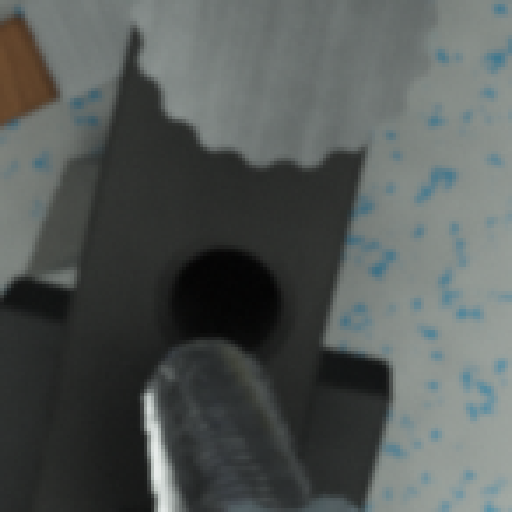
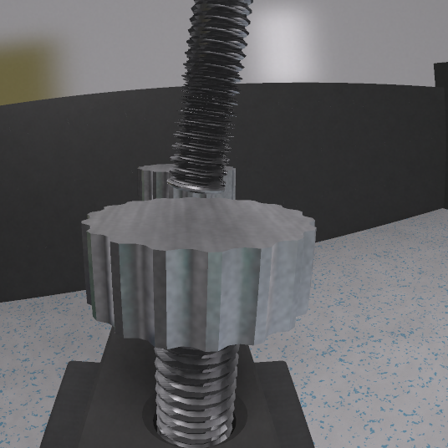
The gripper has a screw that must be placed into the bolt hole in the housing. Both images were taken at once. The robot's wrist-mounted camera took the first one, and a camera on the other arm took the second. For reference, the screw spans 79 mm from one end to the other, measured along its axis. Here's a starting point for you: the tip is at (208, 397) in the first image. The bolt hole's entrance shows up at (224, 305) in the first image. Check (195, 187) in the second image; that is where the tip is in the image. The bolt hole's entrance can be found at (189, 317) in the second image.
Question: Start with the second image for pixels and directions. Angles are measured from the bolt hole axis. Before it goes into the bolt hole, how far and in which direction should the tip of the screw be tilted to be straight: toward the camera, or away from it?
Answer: 2° toward the camera

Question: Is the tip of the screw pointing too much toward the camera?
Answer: No
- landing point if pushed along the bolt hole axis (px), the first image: (225, 341)
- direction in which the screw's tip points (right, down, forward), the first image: [-0.16, 0.01, 0.99]
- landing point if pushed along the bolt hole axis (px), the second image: (193, 325)
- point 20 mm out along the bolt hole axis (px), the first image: (214, 335)

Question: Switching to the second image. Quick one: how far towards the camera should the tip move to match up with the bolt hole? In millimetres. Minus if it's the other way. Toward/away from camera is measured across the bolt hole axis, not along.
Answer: -4.1

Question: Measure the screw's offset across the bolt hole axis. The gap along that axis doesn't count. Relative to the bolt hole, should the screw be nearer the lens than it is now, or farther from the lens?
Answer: Farther
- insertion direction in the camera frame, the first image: [-0.03, 0.08, 1.00]

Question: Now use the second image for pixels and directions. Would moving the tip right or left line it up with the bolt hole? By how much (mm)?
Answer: left, 1.1 mm

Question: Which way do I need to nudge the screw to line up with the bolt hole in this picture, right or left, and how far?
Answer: Left, 1.1 mm
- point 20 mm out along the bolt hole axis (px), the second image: (189, 233)
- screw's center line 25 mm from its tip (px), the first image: (229, 482)

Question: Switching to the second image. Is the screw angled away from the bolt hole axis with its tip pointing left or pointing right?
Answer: left

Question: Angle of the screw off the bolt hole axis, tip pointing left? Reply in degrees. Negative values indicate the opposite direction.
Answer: 8
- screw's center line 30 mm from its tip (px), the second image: (217, 37)

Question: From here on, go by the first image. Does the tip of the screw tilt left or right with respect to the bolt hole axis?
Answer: left

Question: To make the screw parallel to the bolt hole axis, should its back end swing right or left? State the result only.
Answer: left
